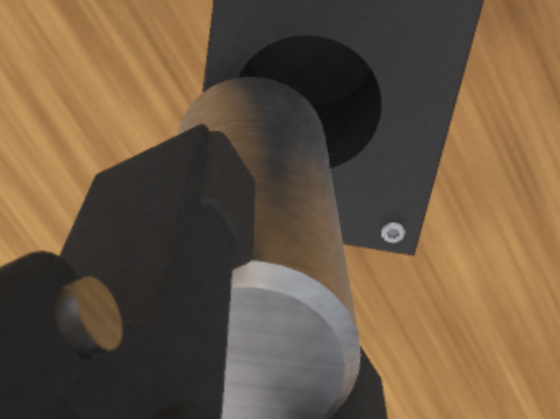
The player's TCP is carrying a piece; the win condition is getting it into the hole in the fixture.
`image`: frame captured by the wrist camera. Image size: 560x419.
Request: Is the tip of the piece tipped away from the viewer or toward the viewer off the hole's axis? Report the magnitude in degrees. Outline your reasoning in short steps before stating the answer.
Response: If it were straight, the piece would be seen about 27° from end-on
It's seen about 24° from end-on
Its back end leans 27 - 24 = 3° toward the viewer, so its tip points away from the viewer
Answer: Away, 3 degrees
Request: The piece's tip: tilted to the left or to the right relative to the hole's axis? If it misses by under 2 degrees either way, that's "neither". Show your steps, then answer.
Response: Tip at (251, 142)
50 mm back along its center line: (246, 307)
If it were straight, that would be at (214, 319)
The difference has a component of 30.7 px to the right
At about 8.01 px/mm, that's 30.7 / 8.01 = 3.8 mm
Its back end leans asin(3.8 / 50) = 4° that way, so its tip points to the left
Answer: Left
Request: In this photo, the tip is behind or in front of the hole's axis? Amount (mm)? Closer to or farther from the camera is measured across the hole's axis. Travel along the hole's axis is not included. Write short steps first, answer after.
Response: Tip at (251, 142), hole at (306, 106)
Gap along the axis ≈ 4.9 mm
Pushed straight in, it lands at (253, 130)
Its miss has a component of 32.1 px away from the viewer
Scale that way ≈ 4.99 px/mm
Offset = 32.1 / 4.99 = 6.4 mm
Answer: Behind, 6.4 mm
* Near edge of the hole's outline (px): (318, 36)
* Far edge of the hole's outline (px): (296, 170)
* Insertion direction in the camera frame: [0.07, -0.45, 0.89]
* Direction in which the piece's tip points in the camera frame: [-0.01, -0.41, 0.91]
